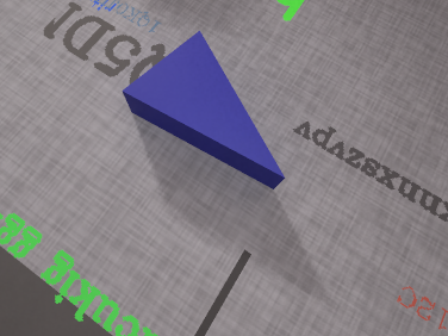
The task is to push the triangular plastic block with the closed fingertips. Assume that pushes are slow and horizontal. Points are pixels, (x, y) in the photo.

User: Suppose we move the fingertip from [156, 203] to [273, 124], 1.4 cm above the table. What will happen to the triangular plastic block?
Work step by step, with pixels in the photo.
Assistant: In the photo, it goes mostly right.
The center of mass is at [199, 107].
The push's line passes below the center of mass.
Pushing right, below the center of mass, turns it counterclockwise.
Answer: It slides, and turns counterclockwise by about 40° (seen from above).
